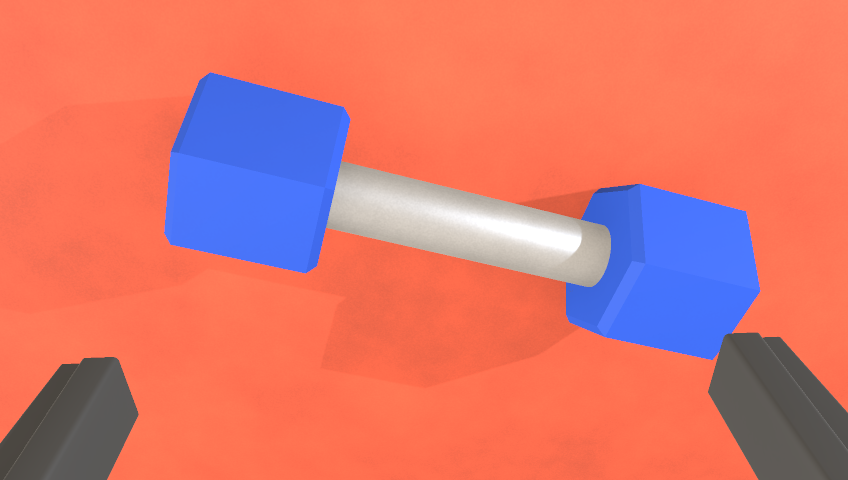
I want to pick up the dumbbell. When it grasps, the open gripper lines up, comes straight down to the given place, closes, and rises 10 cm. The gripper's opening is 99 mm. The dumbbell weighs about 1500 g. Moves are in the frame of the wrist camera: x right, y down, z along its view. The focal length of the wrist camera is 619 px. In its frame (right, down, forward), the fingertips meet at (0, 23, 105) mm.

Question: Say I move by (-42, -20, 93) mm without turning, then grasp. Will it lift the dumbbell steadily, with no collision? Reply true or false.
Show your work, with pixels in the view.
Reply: Open fingertips: (137, 253) and (447, 242)
Their height above the table: 53 mm
Way in: clear.
The fingers overlap it by 2 mm from their tips.
They meet a corner or a slope.
That's too steep for friction to hold.
Answer: false
